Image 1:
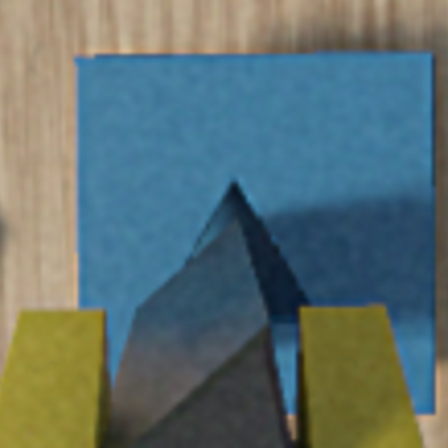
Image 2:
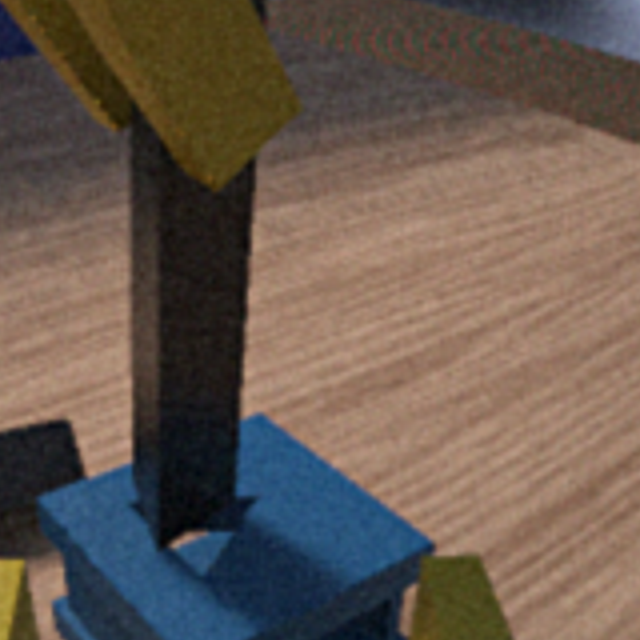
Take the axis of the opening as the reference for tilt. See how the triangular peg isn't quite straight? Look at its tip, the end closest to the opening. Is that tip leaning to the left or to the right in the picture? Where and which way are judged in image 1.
Left

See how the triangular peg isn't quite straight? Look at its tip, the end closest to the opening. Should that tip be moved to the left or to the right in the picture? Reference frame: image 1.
Right

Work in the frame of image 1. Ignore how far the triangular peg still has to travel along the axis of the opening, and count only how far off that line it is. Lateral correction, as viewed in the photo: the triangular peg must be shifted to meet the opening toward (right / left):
Right

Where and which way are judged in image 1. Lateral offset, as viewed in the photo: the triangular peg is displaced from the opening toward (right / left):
Left

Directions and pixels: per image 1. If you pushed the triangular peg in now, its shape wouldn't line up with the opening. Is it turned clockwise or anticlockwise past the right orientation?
It's turned clockwise past it.

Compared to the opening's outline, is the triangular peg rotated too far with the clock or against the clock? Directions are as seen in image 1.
with

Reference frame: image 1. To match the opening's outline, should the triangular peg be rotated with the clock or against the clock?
against

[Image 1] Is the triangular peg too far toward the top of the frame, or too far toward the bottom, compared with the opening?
Too far toward the bottom

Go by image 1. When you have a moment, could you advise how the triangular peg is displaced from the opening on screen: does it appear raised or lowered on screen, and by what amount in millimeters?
Lowered, 2.2 mm
